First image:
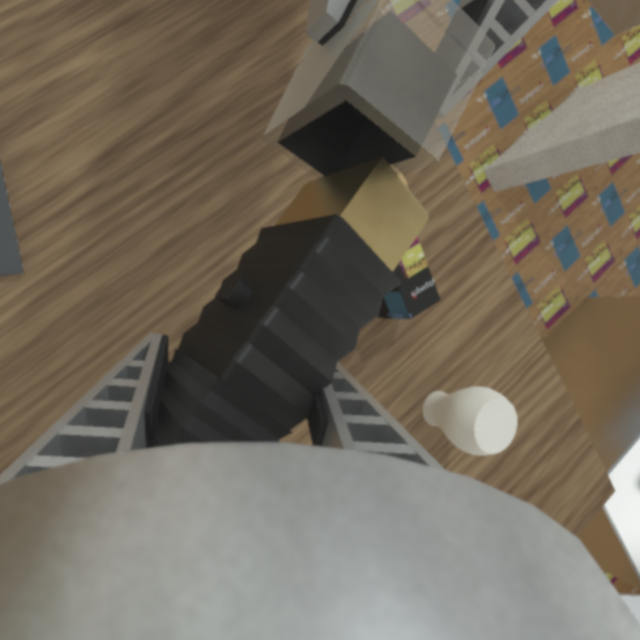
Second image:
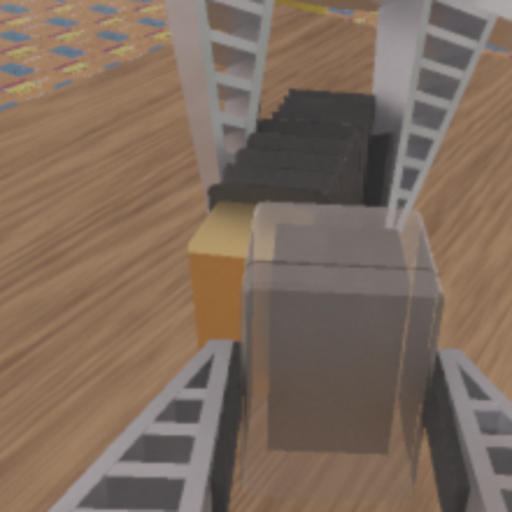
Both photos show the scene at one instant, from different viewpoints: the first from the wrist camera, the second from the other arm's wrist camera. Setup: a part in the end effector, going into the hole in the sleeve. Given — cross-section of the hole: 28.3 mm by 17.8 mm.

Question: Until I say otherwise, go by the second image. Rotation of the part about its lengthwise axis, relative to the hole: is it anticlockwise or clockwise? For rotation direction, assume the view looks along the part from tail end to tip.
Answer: clockwise

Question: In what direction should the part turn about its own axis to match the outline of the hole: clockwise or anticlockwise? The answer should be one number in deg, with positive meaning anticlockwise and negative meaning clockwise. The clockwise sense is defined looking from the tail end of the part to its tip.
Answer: 3

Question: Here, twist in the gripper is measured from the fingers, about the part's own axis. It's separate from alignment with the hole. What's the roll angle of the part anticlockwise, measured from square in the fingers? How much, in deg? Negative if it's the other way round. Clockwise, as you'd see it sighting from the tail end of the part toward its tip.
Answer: -24

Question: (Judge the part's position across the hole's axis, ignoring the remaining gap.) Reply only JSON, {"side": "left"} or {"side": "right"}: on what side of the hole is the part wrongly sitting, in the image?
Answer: {"side": "left"}

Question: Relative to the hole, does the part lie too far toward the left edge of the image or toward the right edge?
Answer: It lies too far toward the left edge.

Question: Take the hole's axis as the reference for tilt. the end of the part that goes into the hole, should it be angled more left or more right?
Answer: right

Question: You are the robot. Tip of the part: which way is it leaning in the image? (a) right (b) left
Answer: b

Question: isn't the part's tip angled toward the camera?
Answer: no

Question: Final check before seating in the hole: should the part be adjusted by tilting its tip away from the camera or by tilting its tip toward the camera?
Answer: It should be adjusted by tilting its tip 3° toward the camera.

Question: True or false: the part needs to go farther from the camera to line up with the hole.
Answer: False

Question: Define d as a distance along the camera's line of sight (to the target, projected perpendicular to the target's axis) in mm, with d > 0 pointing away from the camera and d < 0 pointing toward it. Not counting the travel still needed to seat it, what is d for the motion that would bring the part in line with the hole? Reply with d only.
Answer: -6.1
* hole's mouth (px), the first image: (338, 148)
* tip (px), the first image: (363, 195)
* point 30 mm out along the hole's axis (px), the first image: (275, 276)
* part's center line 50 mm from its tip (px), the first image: (240, 368)
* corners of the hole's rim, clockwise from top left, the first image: (277, 142), (346, 99), (416, 156), (333, 182)
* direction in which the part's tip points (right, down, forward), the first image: [0.58, -0.81, 0.09]
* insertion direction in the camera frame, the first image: [0.44, -0.90, -0.02]
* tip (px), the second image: (245, 330)
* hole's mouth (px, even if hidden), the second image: (331, 309)
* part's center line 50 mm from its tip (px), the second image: (308, 200)
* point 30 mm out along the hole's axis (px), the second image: (328, 227)
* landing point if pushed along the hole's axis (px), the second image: (244, 337)
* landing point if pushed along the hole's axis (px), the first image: (368, 187)

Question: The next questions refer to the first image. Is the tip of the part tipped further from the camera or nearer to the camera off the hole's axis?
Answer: further

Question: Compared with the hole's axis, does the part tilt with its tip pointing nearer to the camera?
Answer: no

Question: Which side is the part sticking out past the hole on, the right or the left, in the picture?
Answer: right
